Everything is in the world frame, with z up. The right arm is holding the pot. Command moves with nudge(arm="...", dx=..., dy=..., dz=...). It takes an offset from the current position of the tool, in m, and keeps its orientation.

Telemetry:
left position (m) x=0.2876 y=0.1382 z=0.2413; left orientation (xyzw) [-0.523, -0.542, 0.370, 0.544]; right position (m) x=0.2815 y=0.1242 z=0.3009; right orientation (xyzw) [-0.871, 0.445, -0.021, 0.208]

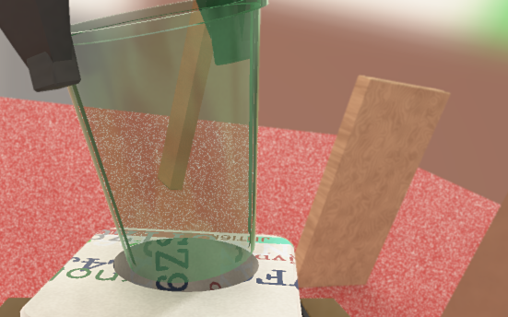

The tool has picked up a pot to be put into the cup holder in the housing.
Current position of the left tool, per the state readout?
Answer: x=0.2876 y=0.1382 z=0.2413
